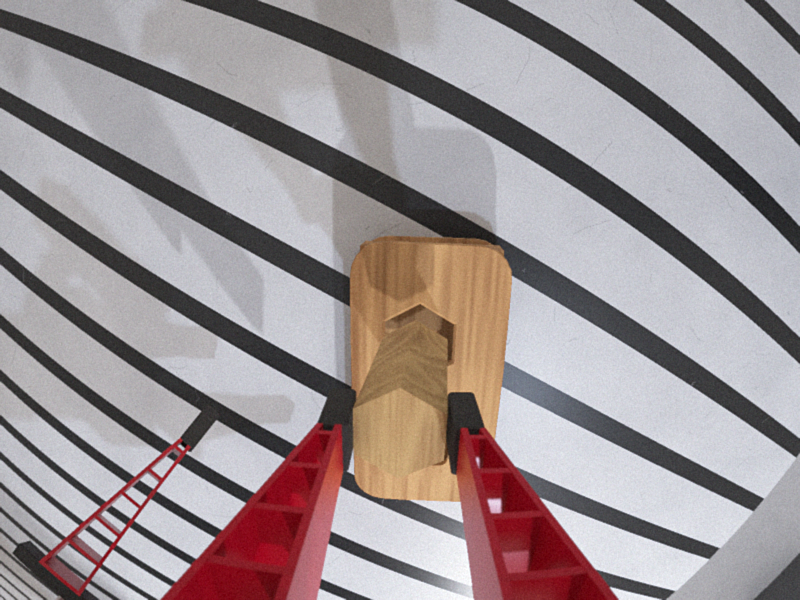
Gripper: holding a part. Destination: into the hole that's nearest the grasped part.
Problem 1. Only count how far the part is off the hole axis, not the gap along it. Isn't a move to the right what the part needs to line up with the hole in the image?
Yes
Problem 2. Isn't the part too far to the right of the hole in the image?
No
